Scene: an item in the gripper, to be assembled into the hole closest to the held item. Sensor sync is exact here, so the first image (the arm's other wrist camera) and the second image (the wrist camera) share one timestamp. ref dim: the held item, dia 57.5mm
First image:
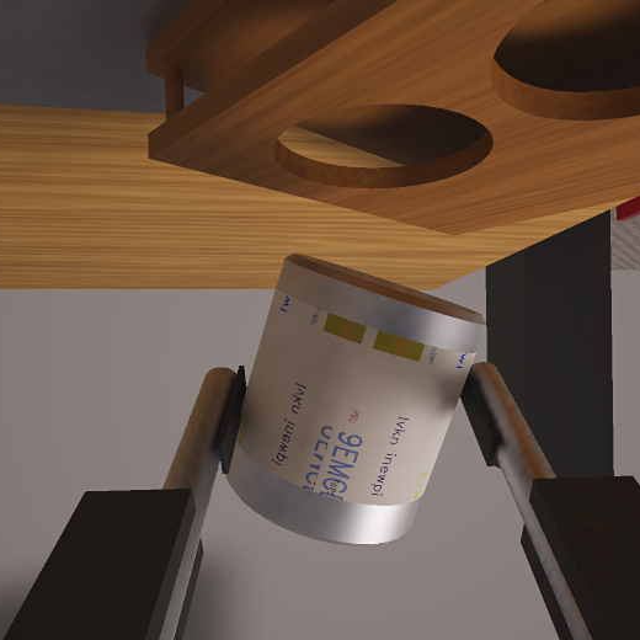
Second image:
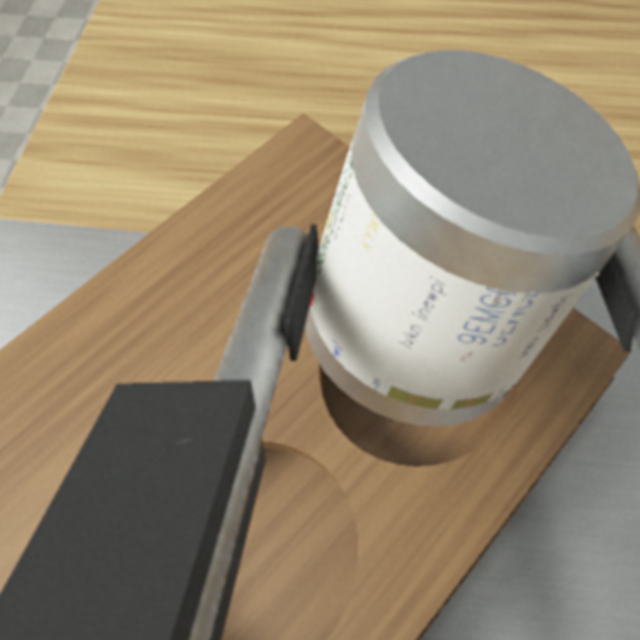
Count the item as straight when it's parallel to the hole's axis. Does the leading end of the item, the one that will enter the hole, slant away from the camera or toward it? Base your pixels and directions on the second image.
toward
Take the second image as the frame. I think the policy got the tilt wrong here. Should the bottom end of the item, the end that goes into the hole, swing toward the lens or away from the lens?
away
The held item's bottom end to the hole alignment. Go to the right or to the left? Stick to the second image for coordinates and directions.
Right
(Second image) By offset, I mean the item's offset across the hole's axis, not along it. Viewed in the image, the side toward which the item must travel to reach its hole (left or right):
Right
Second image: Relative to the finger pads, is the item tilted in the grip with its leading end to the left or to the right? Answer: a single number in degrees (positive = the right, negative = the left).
-18.4
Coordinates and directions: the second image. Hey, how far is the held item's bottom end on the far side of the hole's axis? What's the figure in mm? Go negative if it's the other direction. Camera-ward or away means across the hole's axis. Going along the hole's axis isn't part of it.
-4.0
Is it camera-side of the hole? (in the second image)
Yes.
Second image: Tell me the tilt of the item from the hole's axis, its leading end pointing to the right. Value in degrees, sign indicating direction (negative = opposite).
-19.0
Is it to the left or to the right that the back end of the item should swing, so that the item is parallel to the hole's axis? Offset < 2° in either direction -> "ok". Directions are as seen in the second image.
Left
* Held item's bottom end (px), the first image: (387, 283)
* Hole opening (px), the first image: (382, 154)
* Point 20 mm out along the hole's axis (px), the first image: (383, 225)
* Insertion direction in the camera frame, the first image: [-0.02, -1.00, -0.01]
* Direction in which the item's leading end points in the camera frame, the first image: [0.31, -0.93, -0.19]
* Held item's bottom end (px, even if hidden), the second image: (415, 325)
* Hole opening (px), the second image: (420, 363)
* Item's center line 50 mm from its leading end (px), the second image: (485, 187)
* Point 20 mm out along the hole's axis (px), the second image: (418, 337)
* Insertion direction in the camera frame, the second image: [-0.03, 0.53, 0.85]
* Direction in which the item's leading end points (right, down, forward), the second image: [-0.33, 0.66, 0.67]
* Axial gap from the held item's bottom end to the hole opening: 36.7 mm
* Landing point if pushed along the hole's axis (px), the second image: (418, 376)
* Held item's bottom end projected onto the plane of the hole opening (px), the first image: (385, 149)
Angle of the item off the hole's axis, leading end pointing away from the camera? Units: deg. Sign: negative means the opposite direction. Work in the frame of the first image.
-10.1
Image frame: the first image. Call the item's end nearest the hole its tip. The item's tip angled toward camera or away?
toward
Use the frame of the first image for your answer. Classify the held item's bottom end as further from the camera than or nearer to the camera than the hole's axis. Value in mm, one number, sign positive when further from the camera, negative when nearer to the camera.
-3.9
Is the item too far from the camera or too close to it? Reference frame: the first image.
Too close to the camera, by 3.9 mm.
